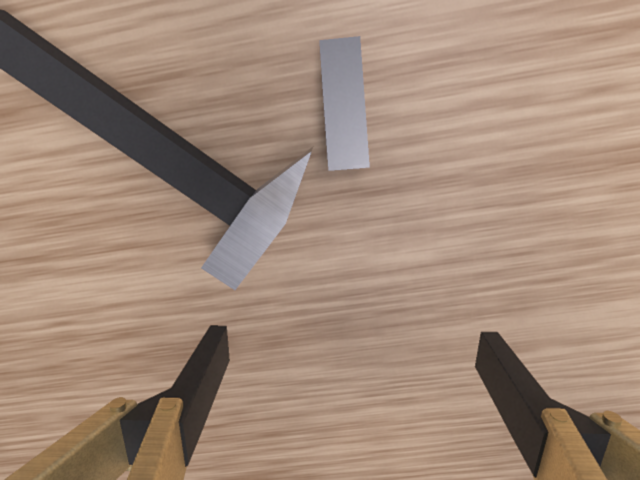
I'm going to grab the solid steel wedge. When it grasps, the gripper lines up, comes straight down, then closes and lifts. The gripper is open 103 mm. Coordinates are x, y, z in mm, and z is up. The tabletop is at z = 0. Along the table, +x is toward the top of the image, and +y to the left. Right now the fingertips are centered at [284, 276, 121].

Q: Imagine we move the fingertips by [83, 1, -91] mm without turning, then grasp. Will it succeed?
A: No.

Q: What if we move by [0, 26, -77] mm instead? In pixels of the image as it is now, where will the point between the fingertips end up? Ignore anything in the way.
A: [302, 268]

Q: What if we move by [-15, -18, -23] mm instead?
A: [385, 345]
